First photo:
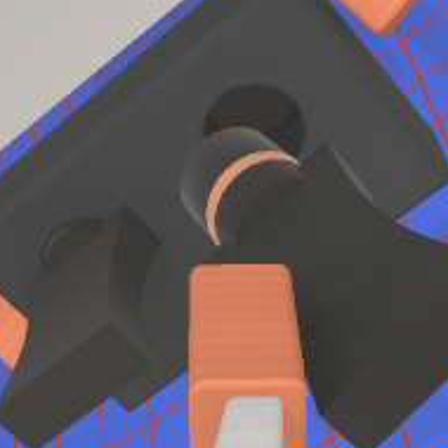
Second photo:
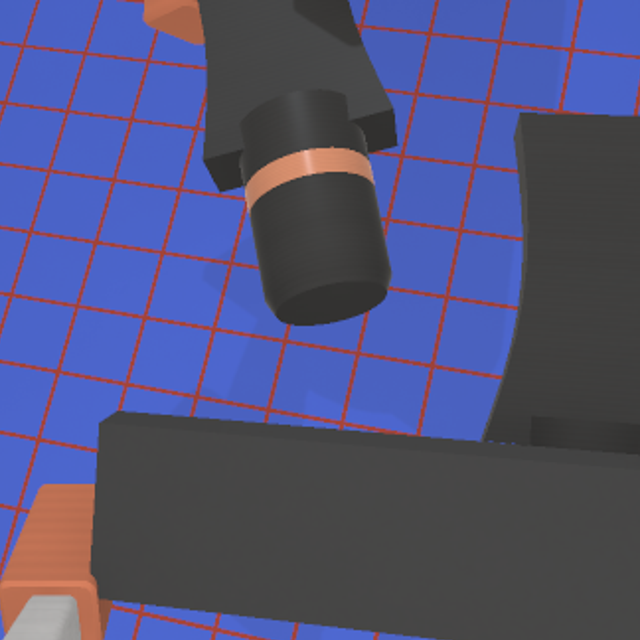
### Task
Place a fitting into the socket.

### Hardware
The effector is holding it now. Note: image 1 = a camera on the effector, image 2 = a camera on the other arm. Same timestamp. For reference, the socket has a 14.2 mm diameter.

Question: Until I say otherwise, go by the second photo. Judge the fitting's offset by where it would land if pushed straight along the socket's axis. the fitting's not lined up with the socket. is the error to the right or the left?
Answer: to the right

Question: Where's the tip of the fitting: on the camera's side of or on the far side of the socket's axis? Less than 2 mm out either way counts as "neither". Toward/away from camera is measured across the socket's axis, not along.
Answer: camera's side

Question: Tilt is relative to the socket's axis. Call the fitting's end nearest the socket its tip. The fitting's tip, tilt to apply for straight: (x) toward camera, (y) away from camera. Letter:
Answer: y

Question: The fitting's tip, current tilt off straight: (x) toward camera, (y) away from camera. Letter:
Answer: x

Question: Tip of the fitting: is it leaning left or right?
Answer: Right.

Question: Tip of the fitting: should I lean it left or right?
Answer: Left.

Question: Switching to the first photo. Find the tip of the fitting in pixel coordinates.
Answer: (226, 174)

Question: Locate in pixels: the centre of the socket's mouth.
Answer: (254, 135)

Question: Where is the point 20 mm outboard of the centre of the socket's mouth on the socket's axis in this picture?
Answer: (261, 195)

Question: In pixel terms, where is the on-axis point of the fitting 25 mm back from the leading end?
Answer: (307, 250)

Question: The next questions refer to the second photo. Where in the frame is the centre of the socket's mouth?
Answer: (293, 425)

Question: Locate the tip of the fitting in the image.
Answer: (331, 304)

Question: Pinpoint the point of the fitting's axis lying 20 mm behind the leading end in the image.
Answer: (298, 132)

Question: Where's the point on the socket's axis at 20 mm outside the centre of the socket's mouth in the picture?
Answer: (309, 243)

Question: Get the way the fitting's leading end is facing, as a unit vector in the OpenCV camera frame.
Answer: [0.17, 0.98, -0.12]

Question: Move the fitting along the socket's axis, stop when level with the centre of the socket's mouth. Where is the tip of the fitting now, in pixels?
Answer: (320, 427)

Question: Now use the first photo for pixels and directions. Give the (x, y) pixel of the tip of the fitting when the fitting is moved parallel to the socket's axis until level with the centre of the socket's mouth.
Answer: (224, 136)

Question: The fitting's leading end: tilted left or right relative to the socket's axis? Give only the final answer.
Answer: left
